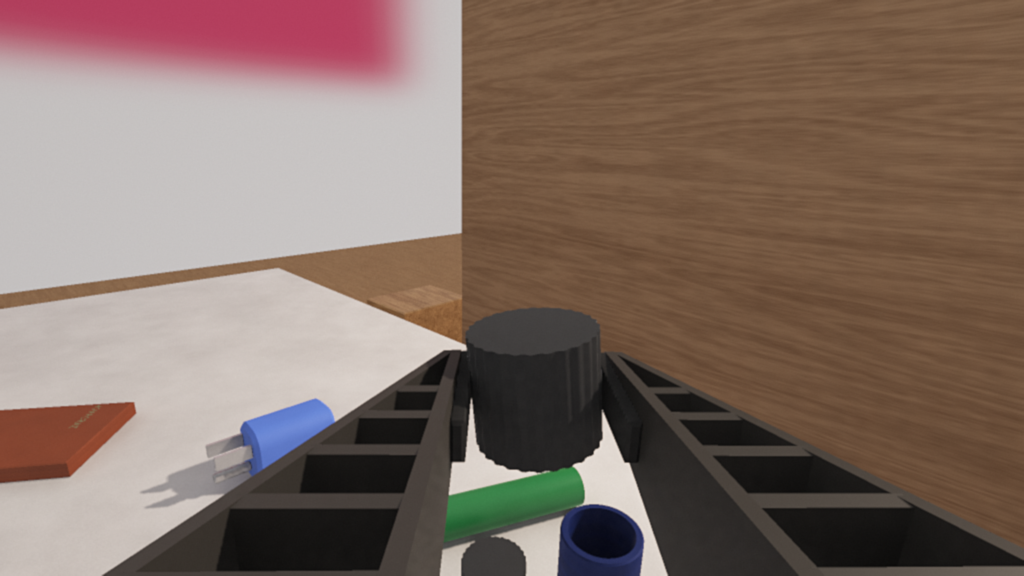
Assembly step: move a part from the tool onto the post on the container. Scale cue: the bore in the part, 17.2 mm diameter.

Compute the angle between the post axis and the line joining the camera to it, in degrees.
49
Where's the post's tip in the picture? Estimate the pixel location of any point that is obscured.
(601, 531)
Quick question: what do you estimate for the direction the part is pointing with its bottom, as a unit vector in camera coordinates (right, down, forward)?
[0.07, 0.96, 0.27]
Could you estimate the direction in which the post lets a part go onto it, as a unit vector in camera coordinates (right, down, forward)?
[-0.03, 0.96, 0.27]
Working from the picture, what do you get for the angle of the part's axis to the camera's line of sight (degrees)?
58
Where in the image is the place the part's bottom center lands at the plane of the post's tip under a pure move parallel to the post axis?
(534, 535)
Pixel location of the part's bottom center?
(538, 433)
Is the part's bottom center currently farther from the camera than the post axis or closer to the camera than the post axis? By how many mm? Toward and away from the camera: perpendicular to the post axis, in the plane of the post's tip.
3 mm closer
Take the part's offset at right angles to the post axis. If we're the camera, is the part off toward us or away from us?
toward us
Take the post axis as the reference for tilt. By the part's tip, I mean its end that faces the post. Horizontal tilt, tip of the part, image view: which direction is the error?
Right
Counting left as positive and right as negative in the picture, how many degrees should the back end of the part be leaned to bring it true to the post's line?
-6°
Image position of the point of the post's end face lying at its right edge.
(644, 537)
